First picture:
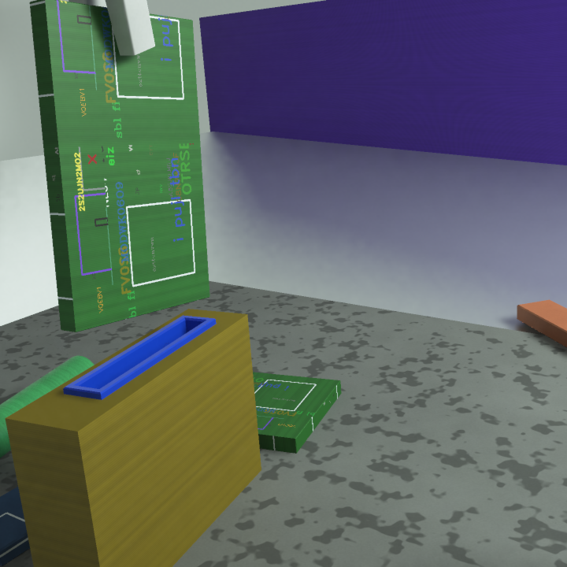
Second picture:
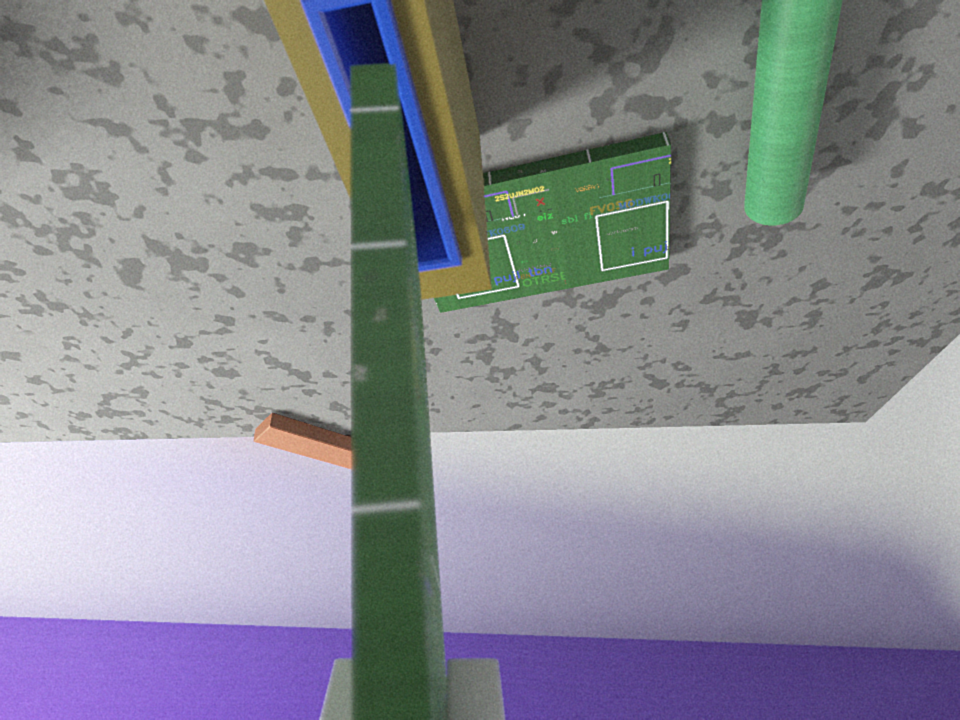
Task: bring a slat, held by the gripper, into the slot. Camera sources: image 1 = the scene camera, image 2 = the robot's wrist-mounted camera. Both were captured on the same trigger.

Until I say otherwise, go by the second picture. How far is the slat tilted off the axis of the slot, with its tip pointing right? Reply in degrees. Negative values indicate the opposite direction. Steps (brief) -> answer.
Tip at [393, 201]
50 mm back along its center line: [404, 450]
If it were straight, that would be at [382, 434]
The difference has a component of 23.3 px right
At about 6.81 px/mm, that's 23.3 / 6.81 = 3.4 mm
Its rear end leans asin(3.4 / 50) = 4° that way, so its tip points left
Answer: -4

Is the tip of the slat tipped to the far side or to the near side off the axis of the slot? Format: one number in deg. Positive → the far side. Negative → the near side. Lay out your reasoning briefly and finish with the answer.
Tip at [393, 201]
50 mm back along its center line: [404, 450]
If it were straight, that would be at [382, 434]
The difference has a component of 17.4 px to the far side
At about 3.21 px/mm, that's 17.4 / 3.21 = 5.4 mm
Its rear end leans asin(5.4 / 50) = 6° that way, so its tip points to the near side
Answer: -6

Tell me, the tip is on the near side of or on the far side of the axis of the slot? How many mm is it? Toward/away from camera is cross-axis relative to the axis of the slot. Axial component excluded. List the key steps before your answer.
The second picture: tip at [393, 201], slot at [397, 160]
The first picture: tip at [141, 312], slot at [146, 349]
Let g be the gap along the axis, d the offset away from the second picture's camera, and s the offset to the right in the second picture
s ≈ -0.4 mm
In the second picture it looks 7.6 mm out along the axis: 0.6 g + 0.8 d = 7.6
In the first picture it looks 11.9 mm out along the axis: 0.94 g + 0.2 d + 0.29 s = 11.9
Solving: g = 12.8 mm, d = -0.1 mm
Answer: 0.1 mm to the near side

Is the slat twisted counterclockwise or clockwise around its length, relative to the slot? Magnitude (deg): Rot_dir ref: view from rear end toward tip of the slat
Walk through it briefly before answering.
Across its tip, its midline runs from [375, 202] to [411, 200]
Matched to the slot, that would run from [376, 205] to [410, 198]
So it's rolled about 10° clockwise
Answer: 10° clockwise
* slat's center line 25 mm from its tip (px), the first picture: [135, 234]
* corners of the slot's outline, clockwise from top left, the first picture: [76, 384], [185, 318], [204, 320], [98, 388]
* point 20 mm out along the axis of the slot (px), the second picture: [394, 229]
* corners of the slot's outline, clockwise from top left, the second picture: [322, 14], [371, 3], [448, 259], [415, 265]
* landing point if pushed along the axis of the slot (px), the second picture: [395, 158]
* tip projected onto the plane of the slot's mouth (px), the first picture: [146, 349]
